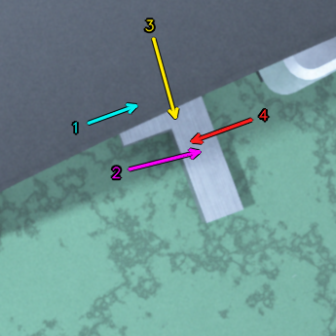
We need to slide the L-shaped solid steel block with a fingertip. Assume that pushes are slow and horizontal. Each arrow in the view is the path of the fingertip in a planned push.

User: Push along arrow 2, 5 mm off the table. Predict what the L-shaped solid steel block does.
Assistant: It slides, and turns counterclockwise by about 15° (seen from above).
